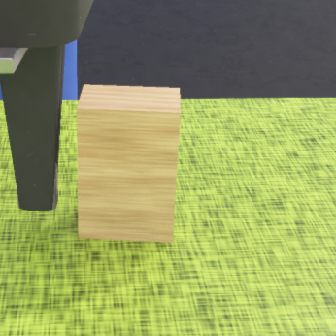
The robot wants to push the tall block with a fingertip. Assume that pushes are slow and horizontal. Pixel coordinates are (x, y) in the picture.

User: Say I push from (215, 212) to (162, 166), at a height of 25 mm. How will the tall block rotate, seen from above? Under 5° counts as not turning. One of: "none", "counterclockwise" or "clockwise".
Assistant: counterclockwise
